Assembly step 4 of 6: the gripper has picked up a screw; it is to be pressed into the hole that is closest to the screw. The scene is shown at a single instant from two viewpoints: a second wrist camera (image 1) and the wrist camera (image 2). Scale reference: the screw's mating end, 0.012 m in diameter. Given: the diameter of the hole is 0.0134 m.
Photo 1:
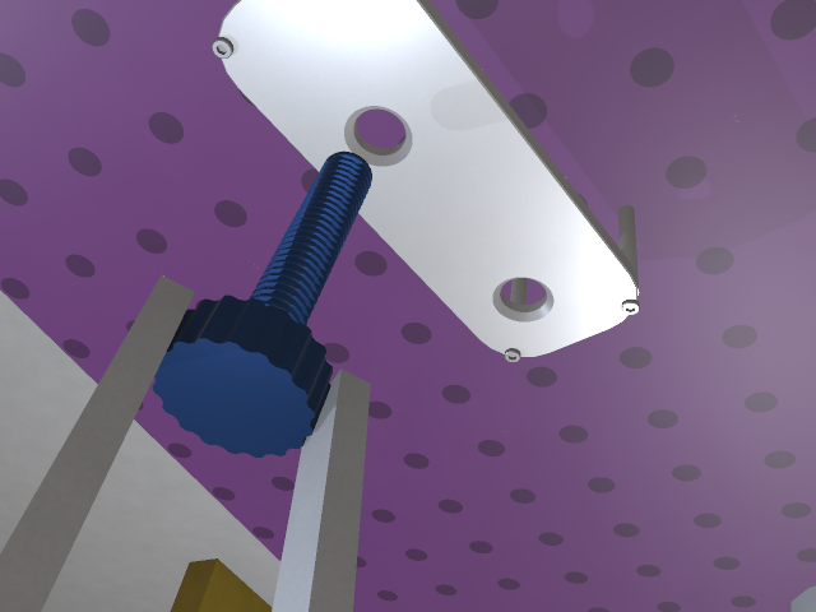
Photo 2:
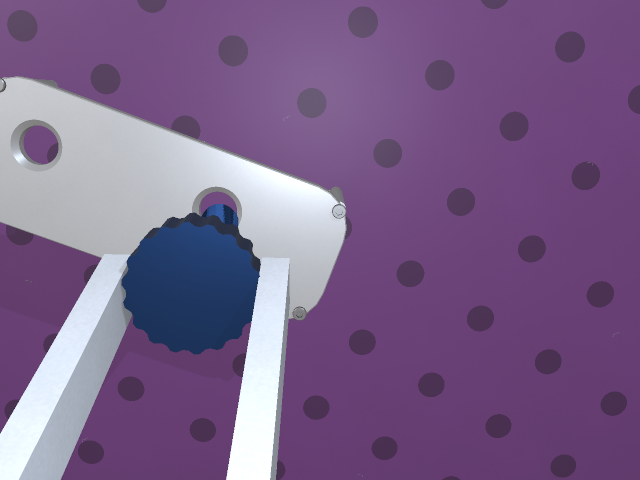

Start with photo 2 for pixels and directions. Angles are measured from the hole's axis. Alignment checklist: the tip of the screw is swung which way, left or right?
left
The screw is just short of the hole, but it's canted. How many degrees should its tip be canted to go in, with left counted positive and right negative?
-4°
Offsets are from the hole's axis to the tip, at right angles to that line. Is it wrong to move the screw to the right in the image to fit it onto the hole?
Yes
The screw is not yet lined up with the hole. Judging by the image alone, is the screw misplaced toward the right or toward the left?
Toward the right
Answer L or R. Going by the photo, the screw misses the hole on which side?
R
